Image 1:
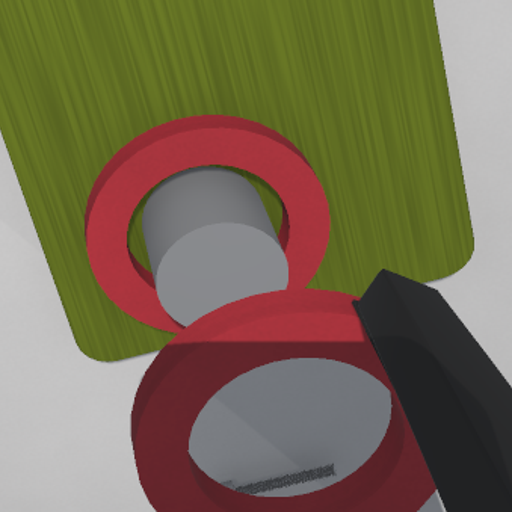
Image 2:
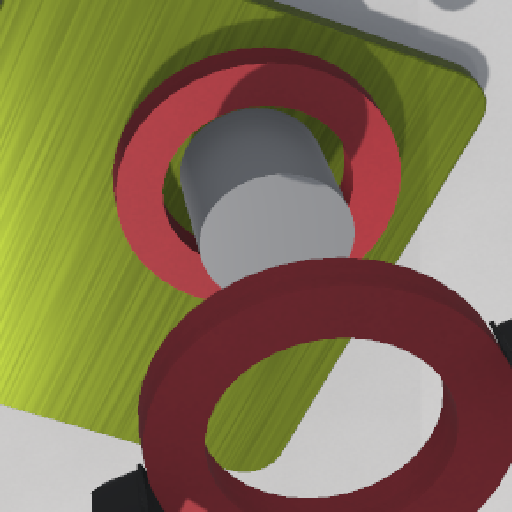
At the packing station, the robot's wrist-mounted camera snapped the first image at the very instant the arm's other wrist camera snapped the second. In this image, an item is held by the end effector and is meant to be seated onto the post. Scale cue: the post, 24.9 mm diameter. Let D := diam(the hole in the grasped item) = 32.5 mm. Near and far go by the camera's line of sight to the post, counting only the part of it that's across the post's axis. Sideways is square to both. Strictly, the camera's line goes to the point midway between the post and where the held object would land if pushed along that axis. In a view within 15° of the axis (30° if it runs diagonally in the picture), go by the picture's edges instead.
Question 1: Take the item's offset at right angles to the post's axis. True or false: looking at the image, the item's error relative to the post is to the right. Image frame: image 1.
True
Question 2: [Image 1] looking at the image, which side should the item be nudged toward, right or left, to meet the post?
left
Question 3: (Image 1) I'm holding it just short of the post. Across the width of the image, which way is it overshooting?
To the right.
